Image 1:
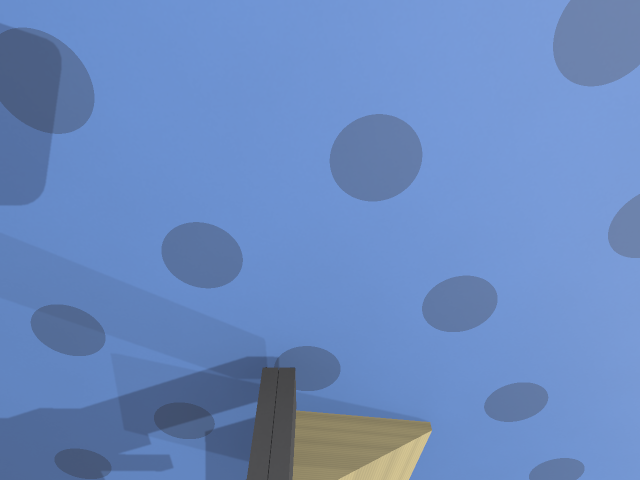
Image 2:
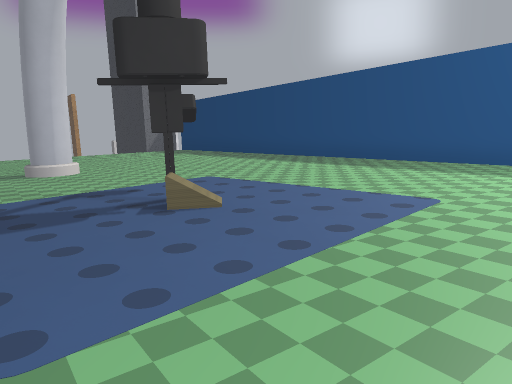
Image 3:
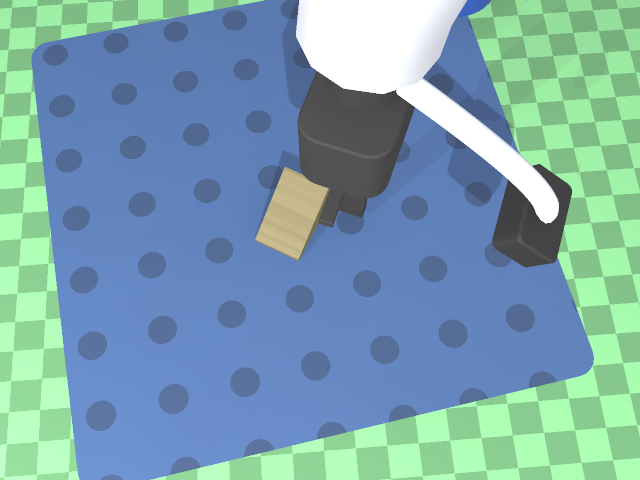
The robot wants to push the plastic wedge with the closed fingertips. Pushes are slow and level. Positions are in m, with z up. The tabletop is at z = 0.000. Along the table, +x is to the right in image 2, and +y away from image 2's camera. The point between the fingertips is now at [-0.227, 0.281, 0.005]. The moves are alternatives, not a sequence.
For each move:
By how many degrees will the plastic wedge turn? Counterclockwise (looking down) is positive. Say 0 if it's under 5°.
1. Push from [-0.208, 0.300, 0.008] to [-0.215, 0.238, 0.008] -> 43
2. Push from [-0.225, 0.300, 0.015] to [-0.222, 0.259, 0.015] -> 17
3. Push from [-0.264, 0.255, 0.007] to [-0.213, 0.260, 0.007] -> -15
